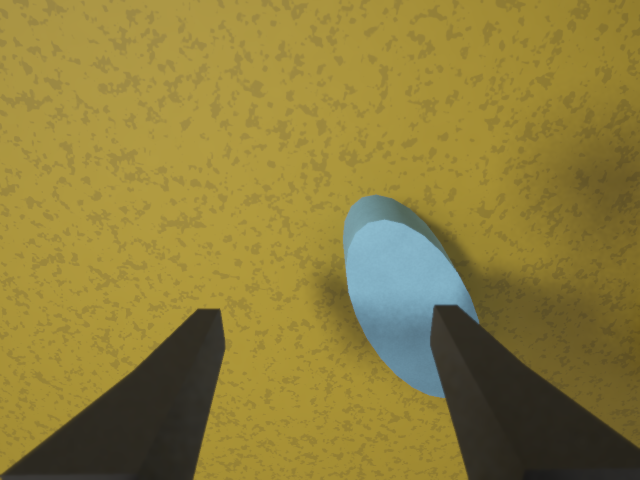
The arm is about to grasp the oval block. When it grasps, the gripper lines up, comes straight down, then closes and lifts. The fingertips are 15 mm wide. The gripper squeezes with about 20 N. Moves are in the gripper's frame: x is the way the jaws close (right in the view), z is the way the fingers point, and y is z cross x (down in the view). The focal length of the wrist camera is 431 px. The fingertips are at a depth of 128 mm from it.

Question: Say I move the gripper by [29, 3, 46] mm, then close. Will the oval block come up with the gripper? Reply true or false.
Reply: true

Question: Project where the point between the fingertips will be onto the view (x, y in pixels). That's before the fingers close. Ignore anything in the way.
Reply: [398, 259]

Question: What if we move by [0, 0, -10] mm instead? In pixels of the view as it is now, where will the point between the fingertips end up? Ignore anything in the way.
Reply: [327, 346]

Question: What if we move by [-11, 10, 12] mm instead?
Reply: [294, 329]

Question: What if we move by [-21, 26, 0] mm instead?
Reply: [264, 392]

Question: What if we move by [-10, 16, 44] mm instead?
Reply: [302, 291]

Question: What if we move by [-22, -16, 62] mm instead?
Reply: [270, 203]

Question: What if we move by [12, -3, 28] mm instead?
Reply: [360, 269]

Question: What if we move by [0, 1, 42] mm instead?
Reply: [325, 260]
